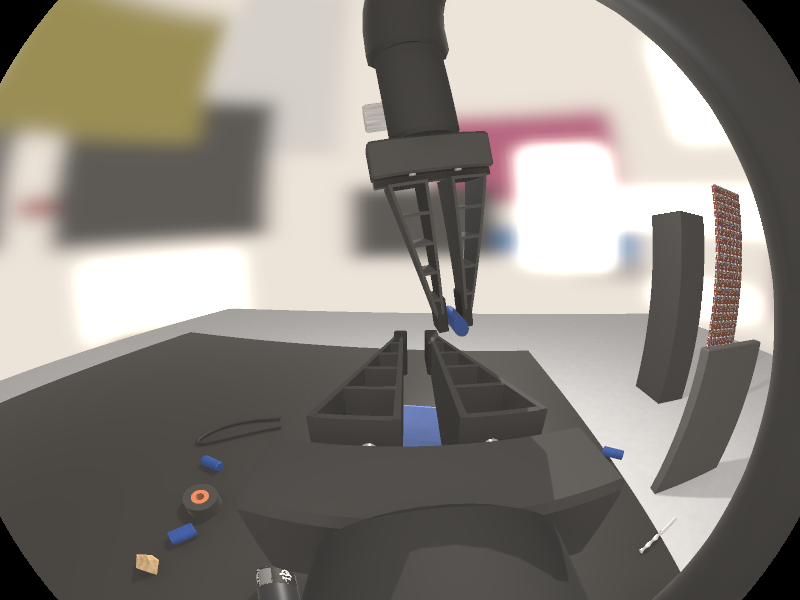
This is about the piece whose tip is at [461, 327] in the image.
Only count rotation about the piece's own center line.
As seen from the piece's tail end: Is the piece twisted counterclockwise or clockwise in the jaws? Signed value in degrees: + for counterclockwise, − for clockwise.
-19

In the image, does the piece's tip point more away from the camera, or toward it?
toward
